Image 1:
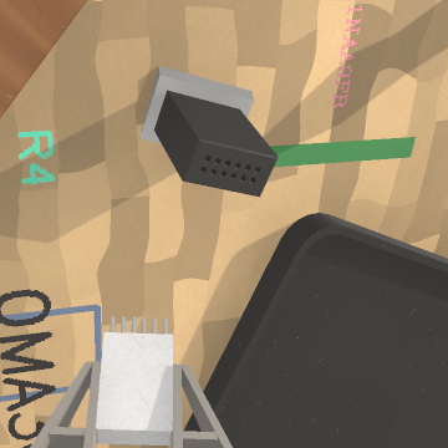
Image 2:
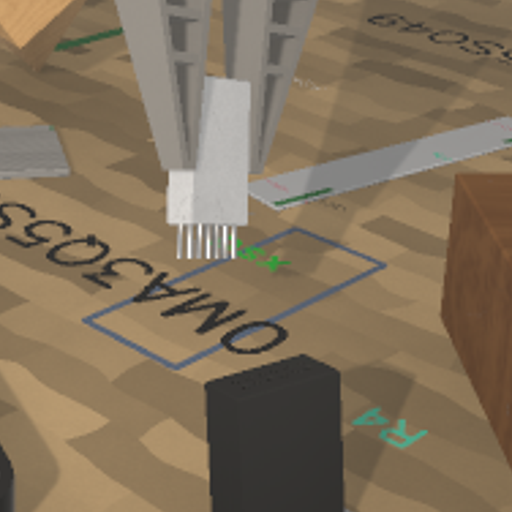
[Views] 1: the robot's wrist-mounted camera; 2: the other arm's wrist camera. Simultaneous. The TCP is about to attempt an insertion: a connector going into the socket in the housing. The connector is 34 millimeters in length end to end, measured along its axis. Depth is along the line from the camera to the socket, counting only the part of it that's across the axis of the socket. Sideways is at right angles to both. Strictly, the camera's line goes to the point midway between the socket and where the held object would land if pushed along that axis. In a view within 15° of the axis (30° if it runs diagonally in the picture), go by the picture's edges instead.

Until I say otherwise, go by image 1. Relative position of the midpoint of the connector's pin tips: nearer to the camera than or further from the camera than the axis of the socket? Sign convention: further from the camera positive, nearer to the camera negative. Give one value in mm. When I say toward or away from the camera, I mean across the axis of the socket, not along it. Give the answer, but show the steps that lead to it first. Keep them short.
Image 1: tip at [139, 322], socket at [231, 169]
Image 2: tip at [207, 258], socket at [272, 375]
Let g be the gap along the axis, d the offset away from image 1's camera, and s the offset to the right in image 1
s ≈ -34.6 mm
In image 1 it looks 15.6 mm out along the axis: 0.55 g + 0.82 d + 0.16 s = 15.6
In image 2 it looks 22.1 mm out along the axis: 0.93 g + 0.09 d - 0.36 s = 22.1
Solving: g = 8.4 mm, d = 20.1 mm
Answer: 20.1
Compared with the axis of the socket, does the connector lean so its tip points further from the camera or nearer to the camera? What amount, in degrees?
0°
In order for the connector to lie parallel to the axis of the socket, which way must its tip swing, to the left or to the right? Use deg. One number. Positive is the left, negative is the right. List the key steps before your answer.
Tip at [139, 322]
30 mm back along its center line: [134, 422]
If it were straight, that would be at [170, 409]
The difference has a component of 38.2 px to the left
At about 4.58 px/mm, that's 38.2 / 4.58 = 8.3 mm
Its rear end leans asin(8.3 / 30) = 16° that way, so its tip points to the right
Answer: 16
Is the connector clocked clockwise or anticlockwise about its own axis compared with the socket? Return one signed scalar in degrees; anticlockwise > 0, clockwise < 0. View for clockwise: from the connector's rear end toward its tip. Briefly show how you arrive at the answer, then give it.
Across its tip, its midline runs from [113, 321] to [165, 322]
Matched to the socket, that would run from [114, 315] to [163, 328]
So it's rolled about 18° anticlockwise
Answer: 18
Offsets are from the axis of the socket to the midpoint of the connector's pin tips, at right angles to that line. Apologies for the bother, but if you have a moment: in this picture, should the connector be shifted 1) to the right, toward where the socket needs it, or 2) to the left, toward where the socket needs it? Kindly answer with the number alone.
1
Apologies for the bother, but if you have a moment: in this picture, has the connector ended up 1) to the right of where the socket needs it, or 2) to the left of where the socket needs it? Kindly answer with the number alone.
2
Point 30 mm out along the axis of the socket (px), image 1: [280, 242]
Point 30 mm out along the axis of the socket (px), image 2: [264, 199]
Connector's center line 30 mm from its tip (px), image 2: [210, 99]
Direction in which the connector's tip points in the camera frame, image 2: [-0.02, 1.00, -0.08]
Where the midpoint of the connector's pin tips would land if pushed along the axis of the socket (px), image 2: [209, 300]
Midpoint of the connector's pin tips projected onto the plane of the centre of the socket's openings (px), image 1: [131, 301]
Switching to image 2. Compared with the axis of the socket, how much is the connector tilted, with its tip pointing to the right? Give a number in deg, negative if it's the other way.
-4
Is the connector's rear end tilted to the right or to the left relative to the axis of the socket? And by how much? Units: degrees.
Right, 4°
